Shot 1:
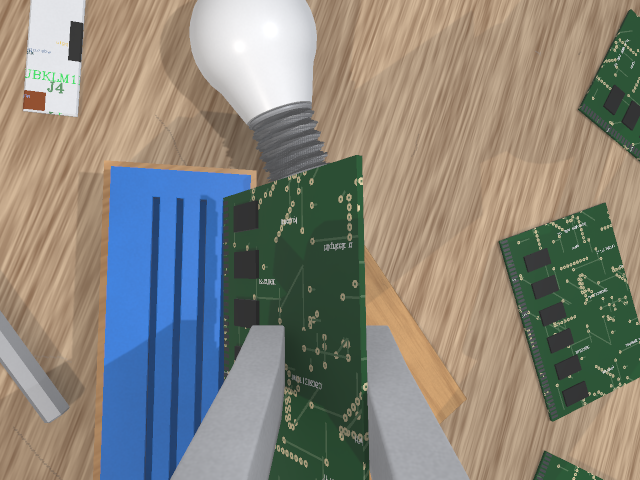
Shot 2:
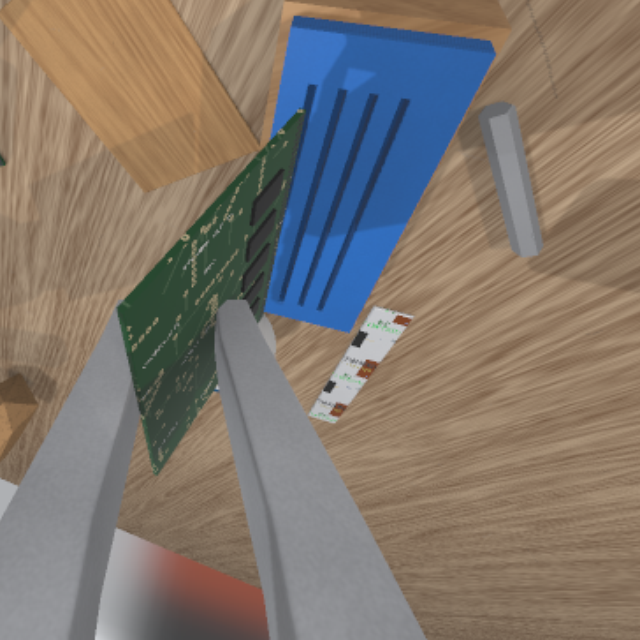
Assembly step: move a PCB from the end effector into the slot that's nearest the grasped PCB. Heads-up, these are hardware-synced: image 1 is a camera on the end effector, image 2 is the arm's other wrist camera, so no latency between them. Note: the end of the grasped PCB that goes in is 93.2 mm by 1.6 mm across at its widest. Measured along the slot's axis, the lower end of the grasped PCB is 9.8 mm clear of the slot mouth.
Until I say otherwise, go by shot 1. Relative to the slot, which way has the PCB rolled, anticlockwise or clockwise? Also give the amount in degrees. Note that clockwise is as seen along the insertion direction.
anticlockwise, 1°

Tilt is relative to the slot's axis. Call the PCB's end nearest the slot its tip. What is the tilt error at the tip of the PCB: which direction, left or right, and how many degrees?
Left, 19°

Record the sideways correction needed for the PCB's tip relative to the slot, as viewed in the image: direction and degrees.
Right, 19°

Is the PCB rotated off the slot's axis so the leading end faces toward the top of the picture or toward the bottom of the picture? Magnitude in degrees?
down, 2°
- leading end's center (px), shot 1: (225, 343)
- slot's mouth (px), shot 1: (223, 338)
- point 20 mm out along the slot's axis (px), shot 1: (229, 349)
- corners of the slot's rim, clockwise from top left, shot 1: (222, 205), (229, 205), (223, 474), (216, 475)
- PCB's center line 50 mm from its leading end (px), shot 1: (315, 366)
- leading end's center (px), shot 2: (277, 236)
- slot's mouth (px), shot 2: (281, 214)
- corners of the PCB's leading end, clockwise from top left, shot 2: (298, 115), (304, 117), (263, 312), (260, 310)
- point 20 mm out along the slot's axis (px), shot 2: (272, 260)
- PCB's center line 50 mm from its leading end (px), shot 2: (186, 359)
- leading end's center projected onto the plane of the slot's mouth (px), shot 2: (281, 214)
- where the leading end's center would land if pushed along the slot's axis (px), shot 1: (223, 338)
